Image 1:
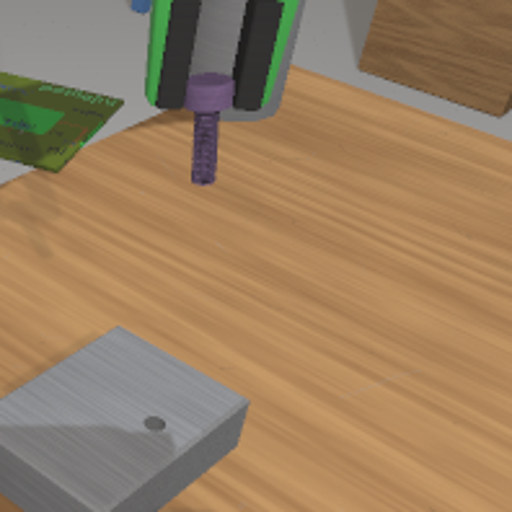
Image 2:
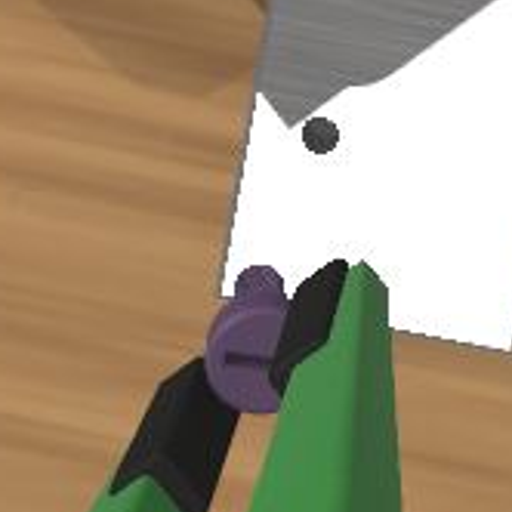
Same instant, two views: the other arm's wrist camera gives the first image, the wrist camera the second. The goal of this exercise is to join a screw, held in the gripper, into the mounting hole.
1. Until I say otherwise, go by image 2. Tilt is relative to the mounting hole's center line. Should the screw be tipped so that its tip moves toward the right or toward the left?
Its tip should move toward the right.
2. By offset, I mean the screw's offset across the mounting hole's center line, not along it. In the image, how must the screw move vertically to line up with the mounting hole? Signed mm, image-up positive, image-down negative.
+1.1 mm
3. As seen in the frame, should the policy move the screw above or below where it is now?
Above
